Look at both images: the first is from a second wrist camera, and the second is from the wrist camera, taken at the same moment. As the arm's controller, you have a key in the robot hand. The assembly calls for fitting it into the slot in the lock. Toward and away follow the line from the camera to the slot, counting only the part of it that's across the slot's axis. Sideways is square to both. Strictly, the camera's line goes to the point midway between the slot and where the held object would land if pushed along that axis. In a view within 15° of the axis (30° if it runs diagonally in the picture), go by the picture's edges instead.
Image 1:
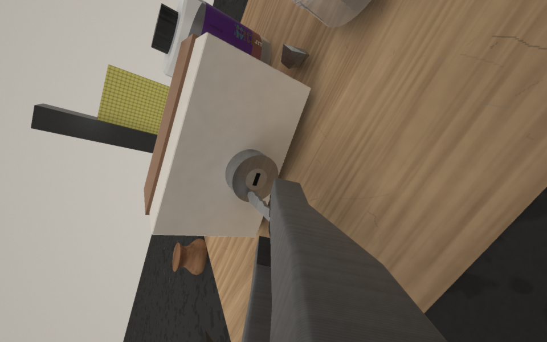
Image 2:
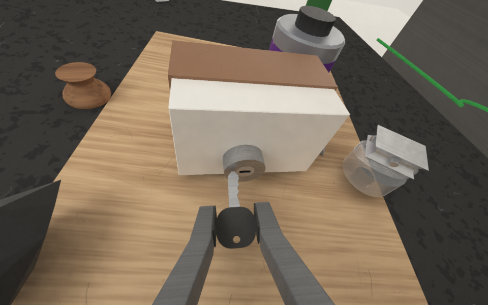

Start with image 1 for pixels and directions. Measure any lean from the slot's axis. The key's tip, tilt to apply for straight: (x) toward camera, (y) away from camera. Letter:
y
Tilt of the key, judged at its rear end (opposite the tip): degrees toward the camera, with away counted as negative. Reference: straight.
-8°
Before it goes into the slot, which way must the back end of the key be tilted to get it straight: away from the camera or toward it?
The back end must be tilted 8° toward the camera.
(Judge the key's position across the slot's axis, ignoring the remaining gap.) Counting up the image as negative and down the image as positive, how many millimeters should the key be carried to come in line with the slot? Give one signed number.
-8.4 mm
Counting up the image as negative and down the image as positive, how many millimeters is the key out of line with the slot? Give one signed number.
+8.4 mm
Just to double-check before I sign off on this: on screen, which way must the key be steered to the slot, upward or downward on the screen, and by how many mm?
Upward, 8.4 mm
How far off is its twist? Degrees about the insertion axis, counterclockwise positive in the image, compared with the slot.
+9
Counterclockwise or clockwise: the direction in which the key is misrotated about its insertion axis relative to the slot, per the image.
counterclockwise
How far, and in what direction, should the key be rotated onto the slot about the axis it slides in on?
9 degrees clockwise
